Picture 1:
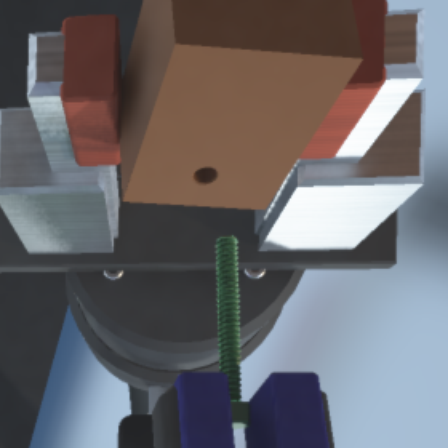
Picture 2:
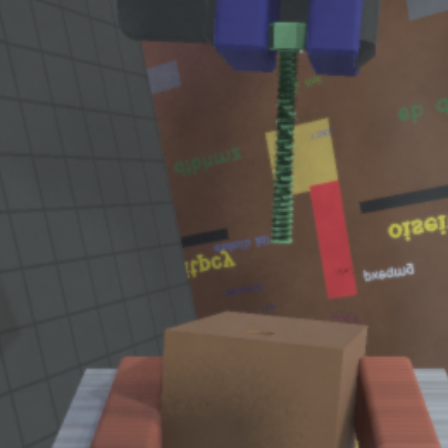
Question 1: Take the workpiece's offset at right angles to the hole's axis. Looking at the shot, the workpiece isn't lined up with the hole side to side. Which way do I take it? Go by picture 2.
Left

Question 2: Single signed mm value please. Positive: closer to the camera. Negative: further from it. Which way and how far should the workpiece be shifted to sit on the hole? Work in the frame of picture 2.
1.2

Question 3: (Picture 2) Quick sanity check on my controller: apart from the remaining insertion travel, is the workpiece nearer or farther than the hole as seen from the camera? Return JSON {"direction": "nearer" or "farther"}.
{"direction": "farther"}

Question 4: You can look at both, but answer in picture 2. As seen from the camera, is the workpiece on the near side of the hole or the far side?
far

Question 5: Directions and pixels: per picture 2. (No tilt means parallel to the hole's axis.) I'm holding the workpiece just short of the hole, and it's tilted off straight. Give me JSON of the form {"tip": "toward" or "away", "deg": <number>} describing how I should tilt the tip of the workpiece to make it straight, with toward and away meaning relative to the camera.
{"tip": "toward", "deg": 8}

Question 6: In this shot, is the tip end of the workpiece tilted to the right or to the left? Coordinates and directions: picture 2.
It's tilted to the right.

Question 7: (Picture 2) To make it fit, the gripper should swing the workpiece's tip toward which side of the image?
Left
